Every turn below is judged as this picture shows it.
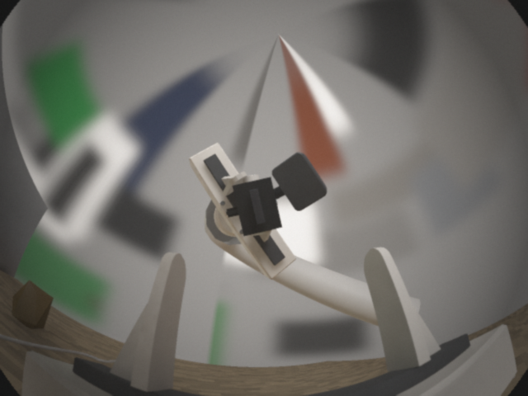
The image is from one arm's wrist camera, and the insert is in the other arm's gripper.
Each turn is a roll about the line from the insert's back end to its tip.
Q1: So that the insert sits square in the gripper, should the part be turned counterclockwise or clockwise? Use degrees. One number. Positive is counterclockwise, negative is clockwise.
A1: 21
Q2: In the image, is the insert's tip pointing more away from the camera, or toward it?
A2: toward
